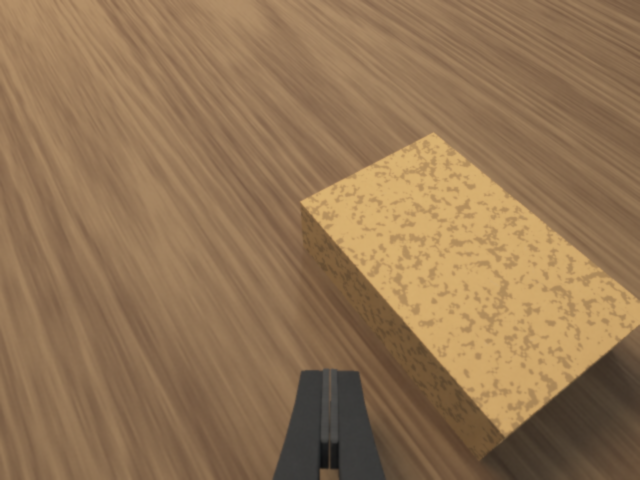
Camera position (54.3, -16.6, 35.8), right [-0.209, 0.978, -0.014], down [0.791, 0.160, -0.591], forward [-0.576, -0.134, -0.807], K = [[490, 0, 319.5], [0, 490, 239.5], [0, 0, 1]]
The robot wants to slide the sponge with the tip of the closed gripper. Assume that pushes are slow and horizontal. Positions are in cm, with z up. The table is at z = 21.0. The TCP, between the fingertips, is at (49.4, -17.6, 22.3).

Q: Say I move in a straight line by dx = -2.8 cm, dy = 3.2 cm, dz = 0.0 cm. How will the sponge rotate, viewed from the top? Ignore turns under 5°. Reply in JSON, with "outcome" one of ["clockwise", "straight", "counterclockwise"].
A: {"outcome": "counterclockwise"}

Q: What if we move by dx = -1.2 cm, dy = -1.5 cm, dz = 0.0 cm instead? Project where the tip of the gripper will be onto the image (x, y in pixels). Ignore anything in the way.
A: (288, 330)
